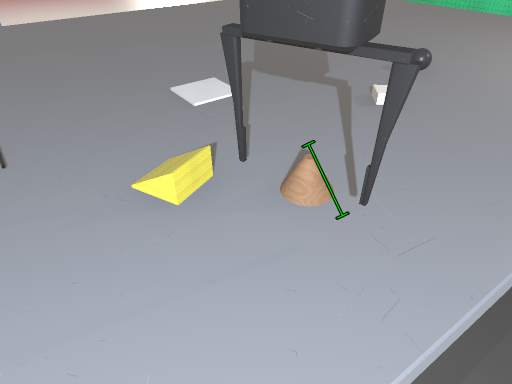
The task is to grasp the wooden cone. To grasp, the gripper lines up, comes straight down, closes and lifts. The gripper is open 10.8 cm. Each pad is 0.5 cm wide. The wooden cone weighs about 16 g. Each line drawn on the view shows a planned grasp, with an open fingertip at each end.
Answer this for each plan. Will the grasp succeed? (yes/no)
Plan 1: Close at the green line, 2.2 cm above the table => no
